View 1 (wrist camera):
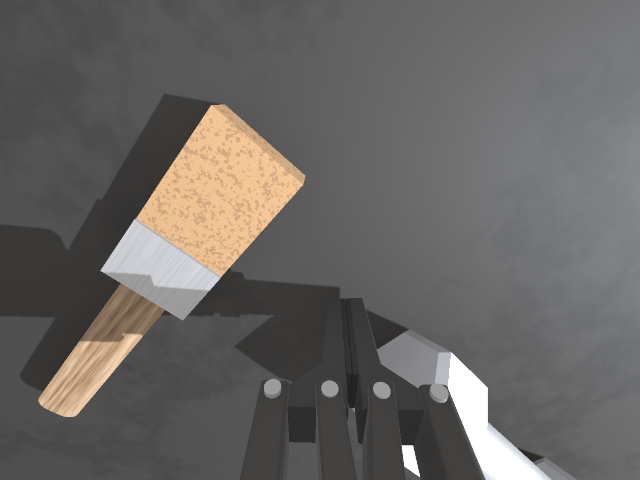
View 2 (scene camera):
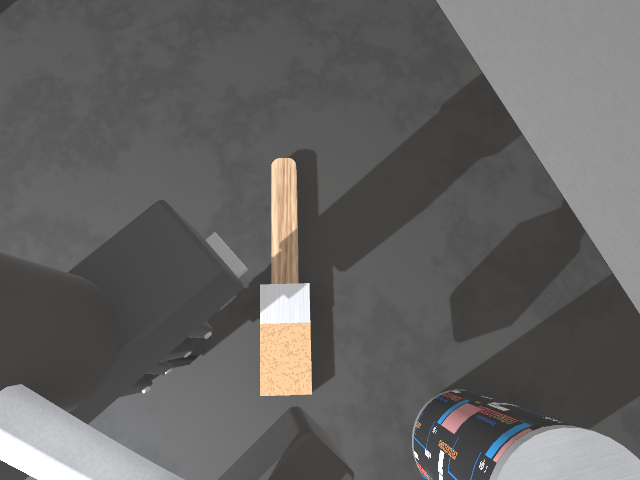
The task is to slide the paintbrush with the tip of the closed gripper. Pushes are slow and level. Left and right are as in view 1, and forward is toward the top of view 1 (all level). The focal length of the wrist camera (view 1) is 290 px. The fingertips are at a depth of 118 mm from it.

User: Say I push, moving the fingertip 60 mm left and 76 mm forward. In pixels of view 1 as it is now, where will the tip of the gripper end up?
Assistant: [150, 108]

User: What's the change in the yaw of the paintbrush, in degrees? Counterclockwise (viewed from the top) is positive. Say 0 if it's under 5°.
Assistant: 32
